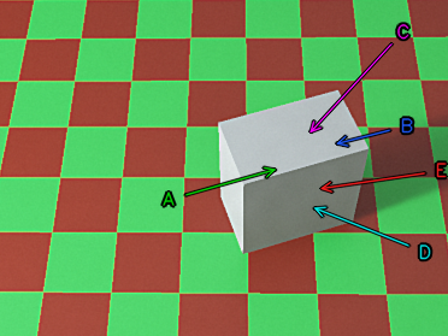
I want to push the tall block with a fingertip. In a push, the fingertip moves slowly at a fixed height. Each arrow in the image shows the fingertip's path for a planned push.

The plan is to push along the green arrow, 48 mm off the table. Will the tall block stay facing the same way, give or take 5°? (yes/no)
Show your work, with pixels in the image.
The push goes from (185, 194) to (274, 169).
In the image, it goes mostly right.
The center of mass is at (289, 174). Projected to the push's height, it's at (291, 153).
The push's line passes below the center of mass.
Pushing right, below the center of mass, turns it counterclockwise.
Answer: no
